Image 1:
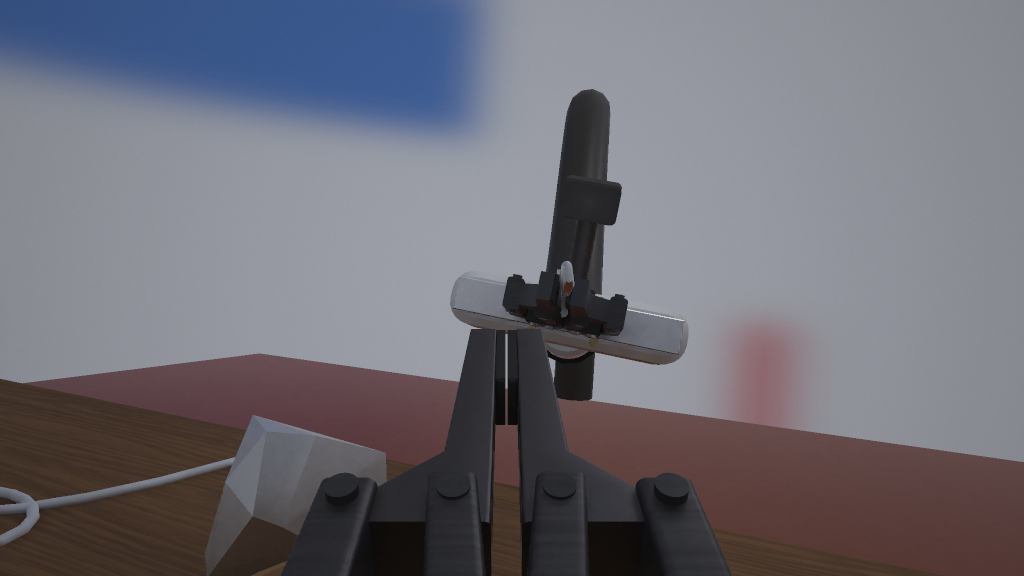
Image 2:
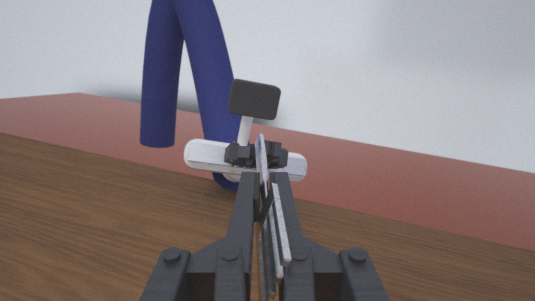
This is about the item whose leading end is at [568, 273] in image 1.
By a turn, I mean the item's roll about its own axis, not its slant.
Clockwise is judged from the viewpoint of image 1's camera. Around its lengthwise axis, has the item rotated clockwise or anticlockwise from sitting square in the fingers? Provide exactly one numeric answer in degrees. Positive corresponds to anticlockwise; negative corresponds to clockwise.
19
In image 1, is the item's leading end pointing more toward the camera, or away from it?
Toward
